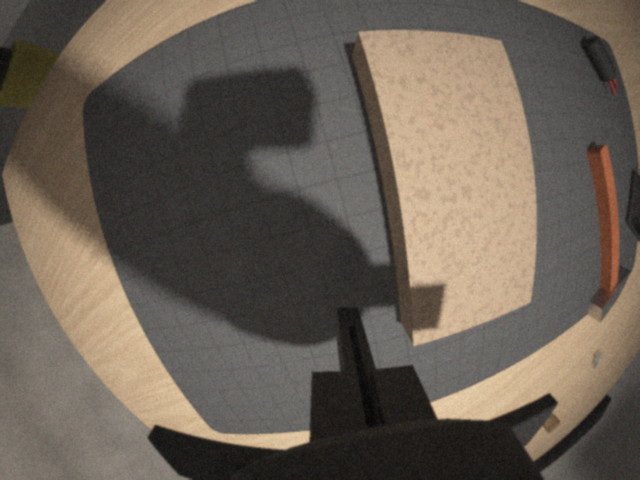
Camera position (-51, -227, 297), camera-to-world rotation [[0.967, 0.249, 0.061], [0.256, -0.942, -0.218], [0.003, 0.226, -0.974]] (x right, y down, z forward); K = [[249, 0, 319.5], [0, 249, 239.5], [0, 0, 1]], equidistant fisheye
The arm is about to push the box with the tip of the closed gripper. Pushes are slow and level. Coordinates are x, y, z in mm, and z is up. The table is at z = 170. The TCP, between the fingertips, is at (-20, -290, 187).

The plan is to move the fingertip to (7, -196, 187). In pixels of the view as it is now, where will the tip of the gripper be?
(452, 157)

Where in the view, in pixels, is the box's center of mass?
(466, 182)

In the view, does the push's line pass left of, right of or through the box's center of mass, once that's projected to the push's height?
Left of it

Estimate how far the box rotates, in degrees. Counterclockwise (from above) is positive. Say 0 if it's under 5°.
-11

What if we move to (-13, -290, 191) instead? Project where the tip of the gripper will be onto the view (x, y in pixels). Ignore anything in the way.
(361, 327)

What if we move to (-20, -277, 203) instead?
(359, 316)
